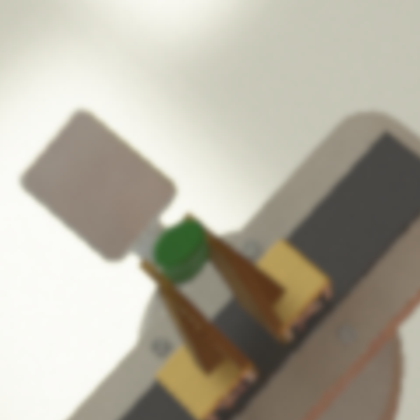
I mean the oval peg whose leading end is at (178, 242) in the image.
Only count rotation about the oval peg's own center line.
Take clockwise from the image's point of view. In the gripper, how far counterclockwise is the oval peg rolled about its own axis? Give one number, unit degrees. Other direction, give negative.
-6
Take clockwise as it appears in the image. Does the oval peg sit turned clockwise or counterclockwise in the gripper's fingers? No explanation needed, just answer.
Clockwise
